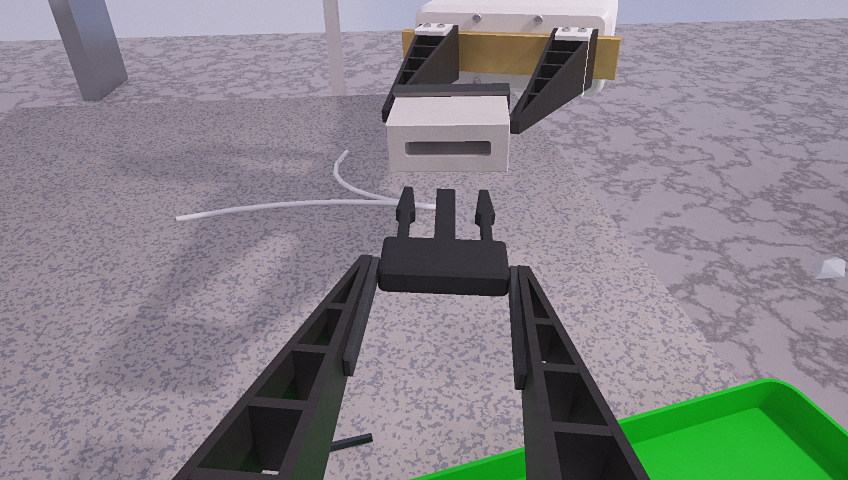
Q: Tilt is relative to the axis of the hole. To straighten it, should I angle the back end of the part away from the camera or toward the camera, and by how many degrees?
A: Toward the camera, 3 degrees
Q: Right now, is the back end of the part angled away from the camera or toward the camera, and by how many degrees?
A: Away from the camera, 3 degrees
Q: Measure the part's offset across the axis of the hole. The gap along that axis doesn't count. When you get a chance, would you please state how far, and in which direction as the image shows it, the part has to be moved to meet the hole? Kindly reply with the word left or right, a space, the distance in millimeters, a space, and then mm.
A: left 1.0 mm
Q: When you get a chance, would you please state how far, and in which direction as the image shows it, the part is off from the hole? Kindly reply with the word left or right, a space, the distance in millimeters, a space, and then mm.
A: right 1.0 mm
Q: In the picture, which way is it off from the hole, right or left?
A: right
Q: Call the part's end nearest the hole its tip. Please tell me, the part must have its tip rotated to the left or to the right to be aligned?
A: To the right.
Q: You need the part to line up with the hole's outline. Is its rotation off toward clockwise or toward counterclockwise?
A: It's off toward clockwise.
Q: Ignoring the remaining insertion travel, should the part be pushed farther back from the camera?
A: No.
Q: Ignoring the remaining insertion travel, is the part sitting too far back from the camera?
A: Yes.
